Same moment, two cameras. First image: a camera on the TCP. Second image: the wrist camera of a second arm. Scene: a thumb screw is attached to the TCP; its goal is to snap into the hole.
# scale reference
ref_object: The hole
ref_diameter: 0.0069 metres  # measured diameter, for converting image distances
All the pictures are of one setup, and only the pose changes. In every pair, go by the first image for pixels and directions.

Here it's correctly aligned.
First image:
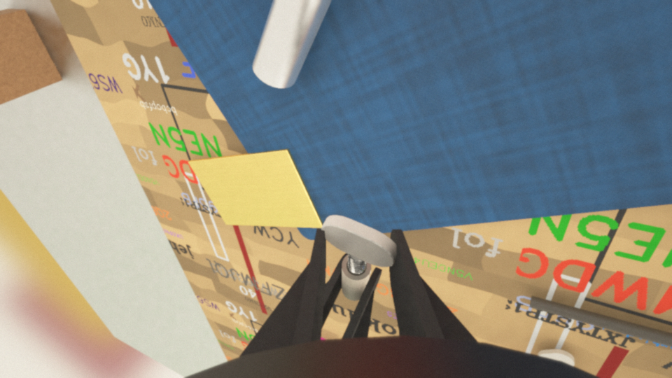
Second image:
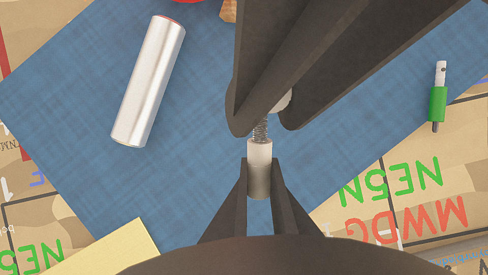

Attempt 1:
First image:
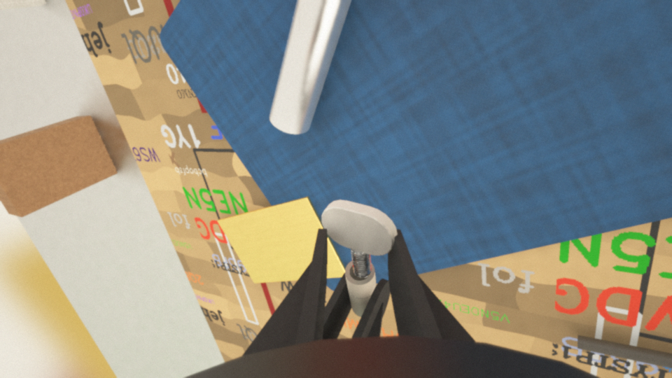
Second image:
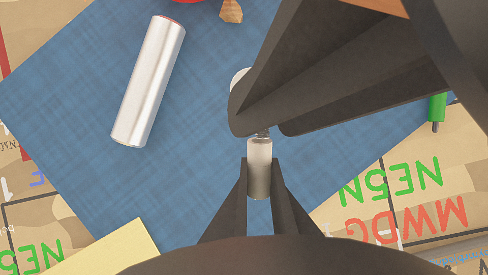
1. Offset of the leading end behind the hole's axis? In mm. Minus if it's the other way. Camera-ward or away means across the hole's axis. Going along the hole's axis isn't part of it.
-0.7
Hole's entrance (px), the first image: (359, 271)
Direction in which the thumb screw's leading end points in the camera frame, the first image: [0.11, 0.79, 0.60]
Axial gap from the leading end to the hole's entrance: 1.1 mm

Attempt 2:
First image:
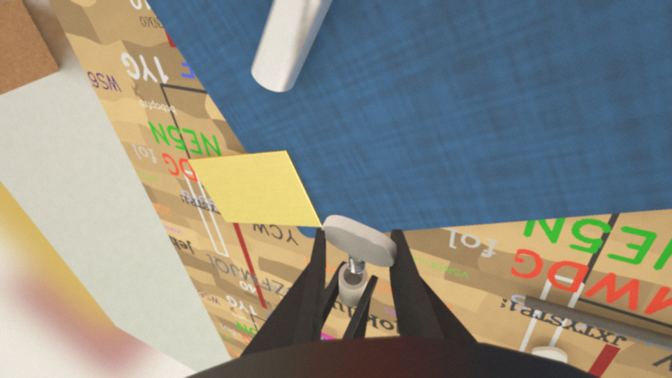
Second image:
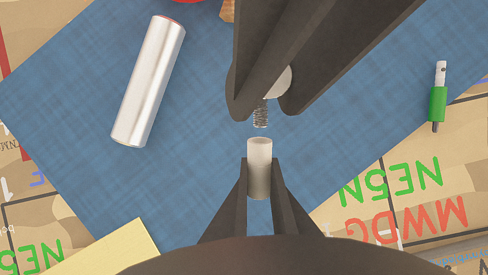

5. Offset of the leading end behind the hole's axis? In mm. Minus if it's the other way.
1.7
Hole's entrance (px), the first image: (353, 275)
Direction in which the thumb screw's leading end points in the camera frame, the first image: [0.01, 0.53, 0.85]
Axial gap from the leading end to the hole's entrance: 5.5 mm

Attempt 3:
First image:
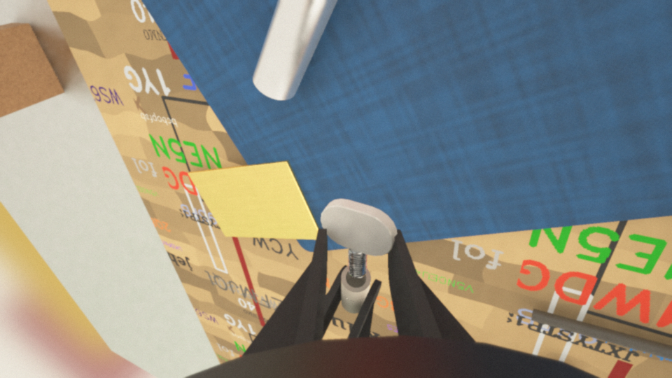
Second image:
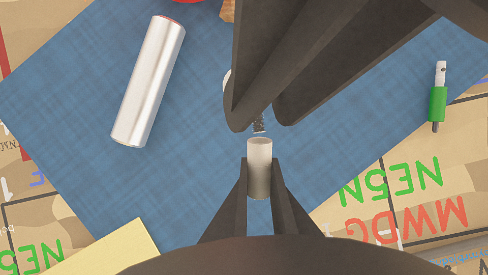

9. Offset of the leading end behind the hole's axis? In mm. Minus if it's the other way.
1.2
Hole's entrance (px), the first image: (356, 277)
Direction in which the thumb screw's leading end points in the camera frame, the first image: [0.03, 0.80, 0.61]
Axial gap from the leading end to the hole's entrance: 2.8 mm

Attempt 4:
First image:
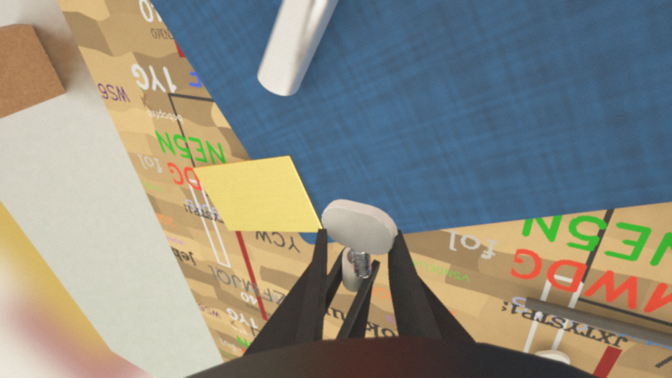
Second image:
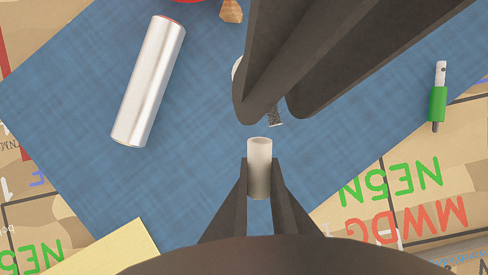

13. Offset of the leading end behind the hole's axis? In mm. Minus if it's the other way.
-8.8
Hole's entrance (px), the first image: (356, 256)
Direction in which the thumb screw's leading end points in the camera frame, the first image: [0.11, 0.80, 0.59]
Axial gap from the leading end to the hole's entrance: 8.2 mm
